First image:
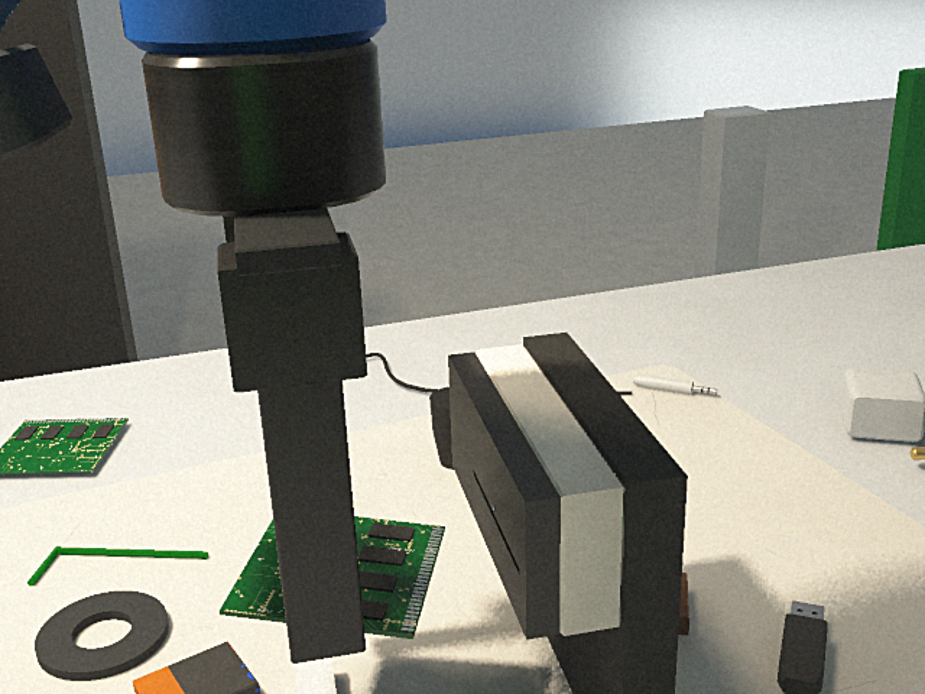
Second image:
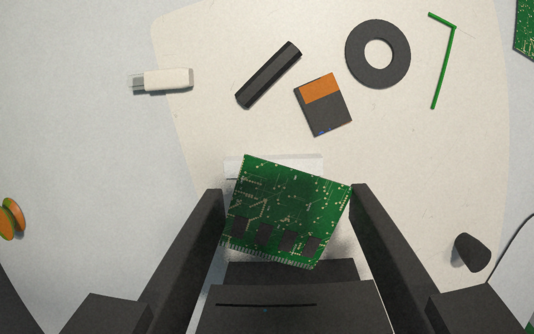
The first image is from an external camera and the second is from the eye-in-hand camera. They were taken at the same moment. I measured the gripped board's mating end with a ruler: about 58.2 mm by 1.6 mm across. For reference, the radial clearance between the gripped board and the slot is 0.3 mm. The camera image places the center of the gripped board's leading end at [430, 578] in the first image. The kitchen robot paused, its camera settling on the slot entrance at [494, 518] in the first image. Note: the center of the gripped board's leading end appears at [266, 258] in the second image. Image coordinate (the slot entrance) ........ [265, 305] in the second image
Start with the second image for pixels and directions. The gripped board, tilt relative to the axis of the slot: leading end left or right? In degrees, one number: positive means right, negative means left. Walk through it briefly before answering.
Leading end at [266, 258]
50 mm back along its center line: [295, 186]
If it were straight, that would be at [261, 178]
The difference has a component of 33.3 px right
At about 1.96 px/mm, that's 33.3 / 1.96 = 17.0 mm
Its rear end leans asin(17.0 / 50) = 20° that way, so its leading end points left
=> -20

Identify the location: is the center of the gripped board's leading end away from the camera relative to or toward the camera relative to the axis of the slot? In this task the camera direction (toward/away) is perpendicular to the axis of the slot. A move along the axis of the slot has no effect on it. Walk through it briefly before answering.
The second image: leading end at [266, 258], slot at [265, 305]
The first image: leading end at [430, 578], slot at [494, 518]
Let g be the gap along the axis, d the offset away from the second image's camera, and s the offset to the right in the second image
s ≈ 2.8 mm
In the second image it looks 28.1 mm out along the axis: 0.7 g + 0.71 d - 0.01 s = 28.1
In the first image it looks 22.7 mm out along the axis: 0.98 g + 0.09 d + 0.17 s = 22.7
Solving: g = 20.9 mm, d = 19.0 mm
=> away

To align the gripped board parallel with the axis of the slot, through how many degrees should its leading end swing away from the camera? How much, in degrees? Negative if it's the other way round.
-7
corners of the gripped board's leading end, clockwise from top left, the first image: [445, 527], [444, 531], [414, 637], [414, 633]
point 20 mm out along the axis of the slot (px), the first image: [431, 527]
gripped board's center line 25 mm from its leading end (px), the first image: [353, 569]
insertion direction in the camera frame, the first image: [0.98, -0.11, 0.18]
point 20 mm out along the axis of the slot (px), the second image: [263, 280]
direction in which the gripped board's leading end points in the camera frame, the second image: [-0.29, 0.88, 0.38]
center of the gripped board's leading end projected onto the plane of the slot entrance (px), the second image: [268, 284]
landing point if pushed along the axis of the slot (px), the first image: [495, 568]

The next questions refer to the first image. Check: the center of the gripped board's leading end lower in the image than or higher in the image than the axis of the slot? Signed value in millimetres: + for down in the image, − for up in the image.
+15.3

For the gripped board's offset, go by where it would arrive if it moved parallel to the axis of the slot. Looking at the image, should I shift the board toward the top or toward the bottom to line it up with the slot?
Shift it toward the top of the image.
